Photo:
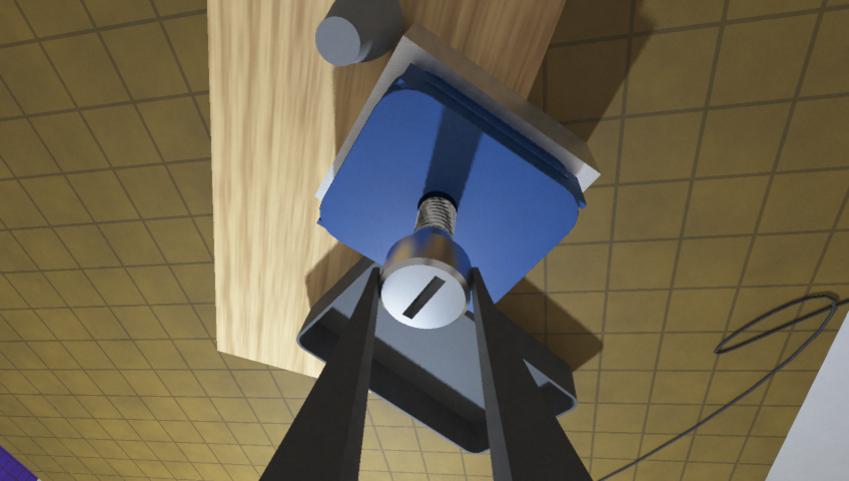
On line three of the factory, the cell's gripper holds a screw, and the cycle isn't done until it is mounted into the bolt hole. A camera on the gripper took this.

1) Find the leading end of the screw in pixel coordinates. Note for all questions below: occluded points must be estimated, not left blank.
(437, 212)
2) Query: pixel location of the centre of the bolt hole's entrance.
(437, 208)
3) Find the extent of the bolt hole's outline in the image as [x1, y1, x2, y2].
[417, 190, 457, 225]
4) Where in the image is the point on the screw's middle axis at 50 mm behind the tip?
(427, 271)
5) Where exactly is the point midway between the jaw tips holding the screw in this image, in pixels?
(425, 274)
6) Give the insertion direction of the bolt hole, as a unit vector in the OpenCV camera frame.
[0.13, -0.56, 0.82]
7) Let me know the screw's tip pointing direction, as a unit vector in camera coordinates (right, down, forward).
[0.11, -0.57, 0.82]
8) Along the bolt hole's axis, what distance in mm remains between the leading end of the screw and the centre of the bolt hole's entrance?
0.3 mm
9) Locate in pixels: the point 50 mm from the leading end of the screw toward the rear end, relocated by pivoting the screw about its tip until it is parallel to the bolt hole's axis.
(425, 270)
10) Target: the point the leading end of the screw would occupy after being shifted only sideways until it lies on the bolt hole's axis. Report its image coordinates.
(437, 209)
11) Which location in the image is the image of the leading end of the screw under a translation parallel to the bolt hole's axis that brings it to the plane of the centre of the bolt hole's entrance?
(437, 212)
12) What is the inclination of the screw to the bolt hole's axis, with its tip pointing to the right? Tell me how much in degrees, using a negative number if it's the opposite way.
-1
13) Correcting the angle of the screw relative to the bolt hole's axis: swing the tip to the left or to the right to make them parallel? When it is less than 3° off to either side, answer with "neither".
neither
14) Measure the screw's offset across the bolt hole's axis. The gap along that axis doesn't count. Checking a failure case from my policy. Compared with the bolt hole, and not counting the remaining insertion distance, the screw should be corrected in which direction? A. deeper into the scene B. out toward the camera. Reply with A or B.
B
